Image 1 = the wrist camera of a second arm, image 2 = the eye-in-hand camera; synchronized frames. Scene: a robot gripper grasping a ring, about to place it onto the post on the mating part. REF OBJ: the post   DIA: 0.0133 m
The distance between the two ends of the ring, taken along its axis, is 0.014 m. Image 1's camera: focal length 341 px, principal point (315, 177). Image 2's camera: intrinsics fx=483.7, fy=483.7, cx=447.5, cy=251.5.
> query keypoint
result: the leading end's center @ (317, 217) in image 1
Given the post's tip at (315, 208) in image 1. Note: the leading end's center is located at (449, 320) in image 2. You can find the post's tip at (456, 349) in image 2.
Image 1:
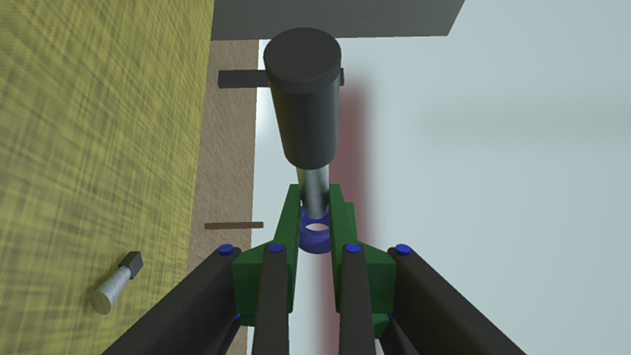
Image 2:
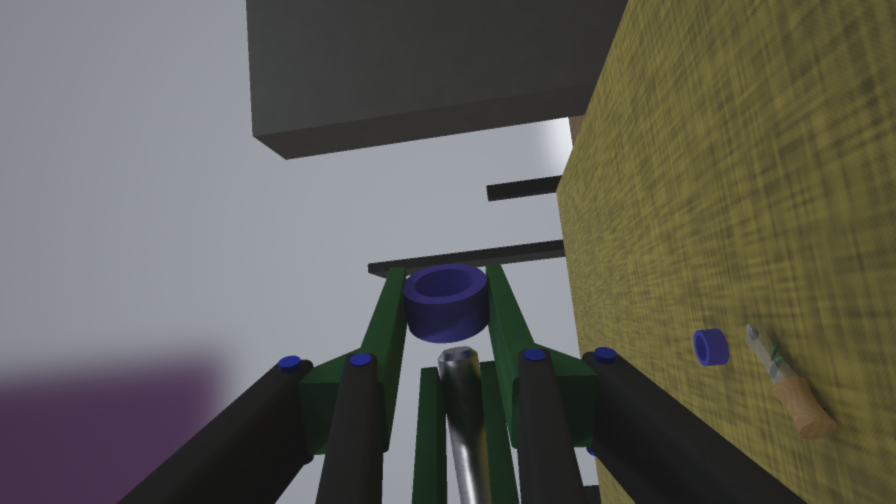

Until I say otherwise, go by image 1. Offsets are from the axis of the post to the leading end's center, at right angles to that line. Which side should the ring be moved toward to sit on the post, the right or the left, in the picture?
left
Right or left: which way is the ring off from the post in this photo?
It's off to the right.
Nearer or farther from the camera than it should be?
nearer
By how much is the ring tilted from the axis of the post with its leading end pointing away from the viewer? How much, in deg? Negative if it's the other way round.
23
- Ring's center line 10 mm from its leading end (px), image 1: (317, 230)
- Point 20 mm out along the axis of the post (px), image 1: (317, 223)
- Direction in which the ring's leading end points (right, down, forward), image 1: [0.02, -0.79, -0.61]
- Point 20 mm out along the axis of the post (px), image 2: (446, 289)
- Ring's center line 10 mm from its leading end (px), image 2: (445, 293)
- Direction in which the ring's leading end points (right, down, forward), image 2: [0.13, 0.91, 0.39]
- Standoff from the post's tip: 10.1 mm
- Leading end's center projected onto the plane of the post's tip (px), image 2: (454, 350)
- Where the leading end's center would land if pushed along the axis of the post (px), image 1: (317, 210)
